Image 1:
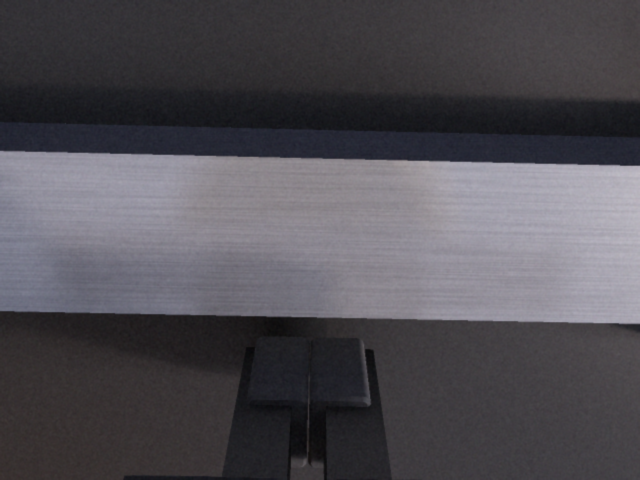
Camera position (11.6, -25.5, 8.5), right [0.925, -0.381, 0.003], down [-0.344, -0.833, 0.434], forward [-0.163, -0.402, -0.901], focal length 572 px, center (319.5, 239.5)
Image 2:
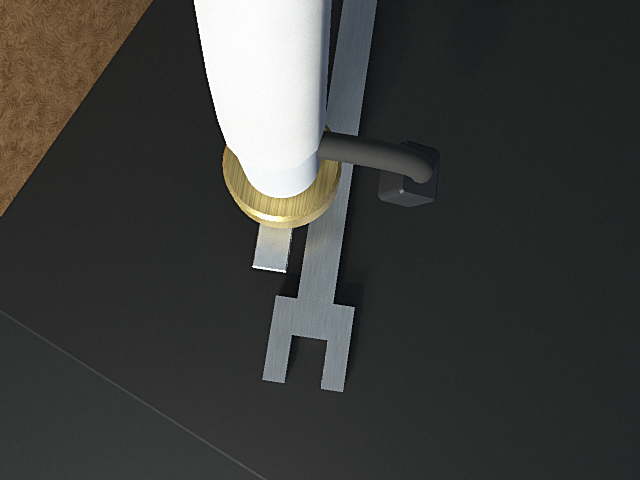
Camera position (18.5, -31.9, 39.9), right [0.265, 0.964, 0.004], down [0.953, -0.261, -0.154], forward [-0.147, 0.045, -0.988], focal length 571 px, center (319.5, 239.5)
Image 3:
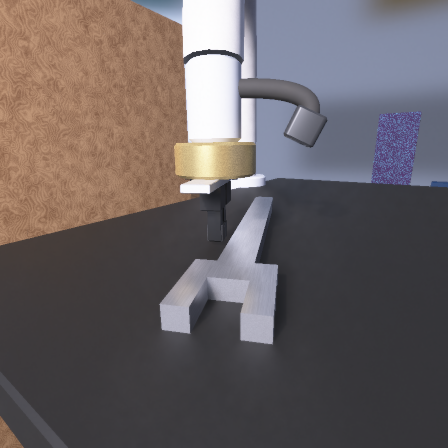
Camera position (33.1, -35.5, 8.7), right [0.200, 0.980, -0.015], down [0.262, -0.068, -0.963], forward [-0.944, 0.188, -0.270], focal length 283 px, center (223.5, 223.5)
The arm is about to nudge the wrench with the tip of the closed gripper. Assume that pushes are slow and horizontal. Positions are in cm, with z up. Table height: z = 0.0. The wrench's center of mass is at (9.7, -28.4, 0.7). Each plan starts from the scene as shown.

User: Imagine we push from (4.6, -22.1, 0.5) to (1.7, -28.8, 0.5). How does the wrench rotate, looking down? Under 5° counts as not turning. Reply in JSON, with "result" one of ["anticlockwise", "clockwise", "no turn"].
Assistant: {"result": "anticlockwise"}

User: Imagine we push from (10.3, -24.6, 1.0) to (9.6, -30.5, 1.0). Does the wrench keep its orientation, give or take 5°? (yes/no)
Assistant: yes

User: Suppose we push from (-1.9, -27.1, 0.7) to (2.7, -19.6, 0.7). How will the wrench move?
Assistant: It slides, and turns clockwise by about 25° (seen from above).

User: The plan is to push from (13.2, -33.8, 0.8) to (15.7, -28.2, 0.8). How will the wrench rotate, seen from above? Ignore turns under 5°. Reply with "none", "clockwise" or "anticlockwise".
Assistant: anticlockwise

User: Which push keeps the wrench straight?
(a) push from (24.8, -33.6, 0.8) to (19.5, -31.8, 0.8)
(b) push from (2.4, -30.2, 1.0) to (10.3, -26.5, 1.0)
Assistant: (a)

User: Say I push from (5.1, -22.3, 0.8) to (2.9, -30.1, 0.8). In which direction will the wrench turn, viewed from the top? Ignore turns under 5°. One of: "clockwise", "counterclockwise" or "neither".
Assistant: counterclockwise

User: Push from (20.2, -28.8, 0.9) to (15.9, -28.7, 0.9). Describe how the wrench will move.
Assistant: It slides along with almost no turn.
